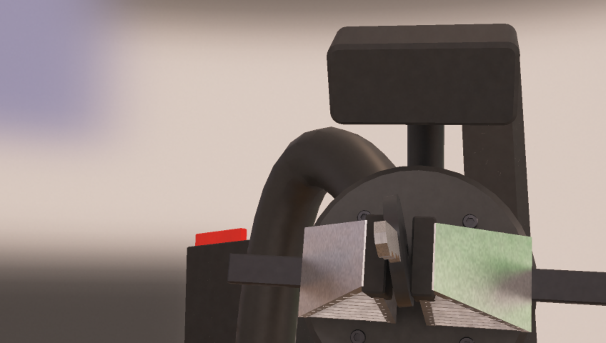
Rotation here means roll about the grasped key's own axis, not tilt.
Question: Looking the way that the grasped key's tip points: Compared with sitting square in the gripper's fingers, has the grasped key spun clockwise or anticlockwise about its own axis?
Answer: Clockwise

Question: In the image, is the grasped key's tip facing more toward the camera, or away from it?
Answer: Toward

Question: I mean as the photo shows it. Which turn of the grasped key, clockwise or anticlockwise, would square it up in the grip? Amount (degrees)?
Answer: Clockwise, 10 deg
